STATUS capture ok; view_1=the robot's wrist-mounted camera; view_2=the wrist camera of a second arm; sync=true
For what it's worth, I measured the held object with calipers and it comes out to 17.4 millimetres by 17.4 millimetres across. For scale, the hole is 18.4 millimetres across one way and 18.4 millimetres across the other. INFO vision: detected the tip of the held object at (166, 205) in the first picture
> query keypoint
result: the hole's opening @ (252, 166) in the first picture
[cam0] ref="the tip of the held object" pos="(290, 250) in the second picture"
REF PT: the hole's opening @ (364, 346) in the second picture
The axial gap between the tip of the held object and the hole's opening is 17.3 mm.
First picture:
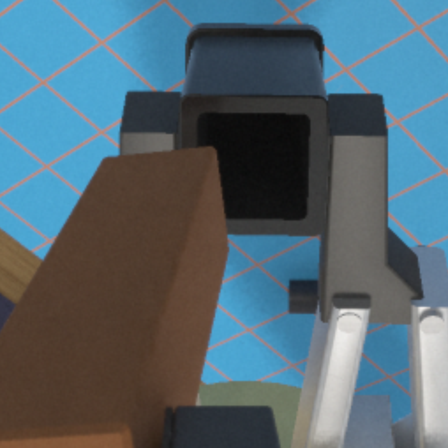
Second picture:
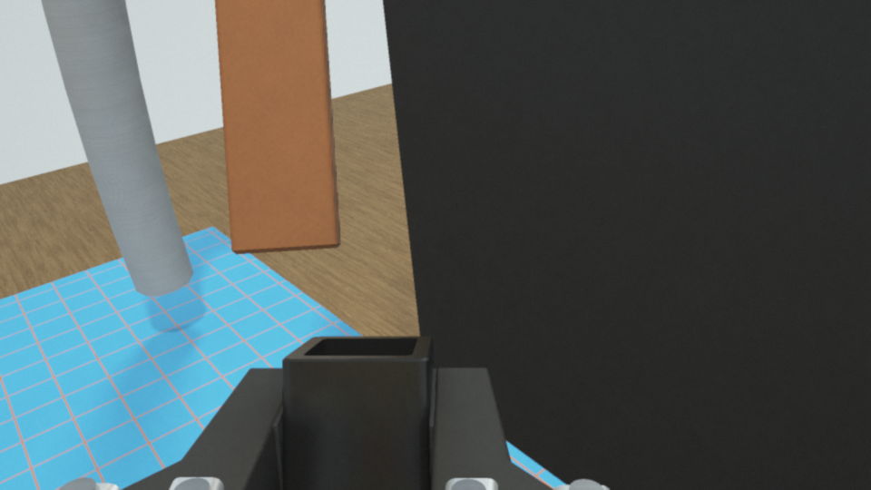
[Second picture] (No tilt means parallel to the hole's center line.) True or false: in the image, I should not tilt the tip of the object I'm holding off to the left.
False
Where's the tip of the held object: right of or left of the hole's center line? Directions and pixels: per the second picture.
Left
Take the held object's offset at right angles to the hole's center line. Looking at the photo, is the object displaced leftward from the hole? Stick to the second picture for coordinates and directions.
Yes
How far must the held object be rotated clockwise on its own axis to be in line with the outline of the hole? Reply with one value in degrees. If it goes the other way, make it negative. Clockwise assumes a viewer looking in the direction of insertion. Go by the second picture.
7.6
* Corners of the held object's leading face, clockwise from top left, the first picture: (106, 159), (211, 149), (225, 249), (122, 258)
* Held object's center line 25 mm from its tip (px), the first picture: (142, 267)
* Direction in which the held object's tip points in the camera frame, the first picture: [0.09, -0.30, 0.95]
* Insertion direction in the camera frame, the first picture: [0.04, -0.31, 0.95]
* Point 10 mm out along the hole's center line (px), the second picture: (363, 290)
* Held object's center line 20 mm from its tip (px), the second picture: (283, 139)
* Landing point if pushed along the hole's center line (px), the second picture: (291, 347)
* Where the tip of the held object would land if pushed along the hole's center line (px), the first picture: (173, 169)
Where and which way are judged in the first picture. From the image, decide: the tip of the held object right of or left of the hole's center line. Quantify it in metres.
0.0129 m left
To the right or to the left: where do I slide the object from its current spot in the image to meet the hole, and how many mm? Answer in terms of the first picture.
To the right, 12.9 mm
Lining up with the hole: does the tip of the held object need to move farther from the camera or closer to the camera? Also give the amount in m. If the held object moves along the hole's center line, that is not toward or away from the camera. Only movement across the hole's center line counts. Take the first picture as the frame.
0.0020 m closer
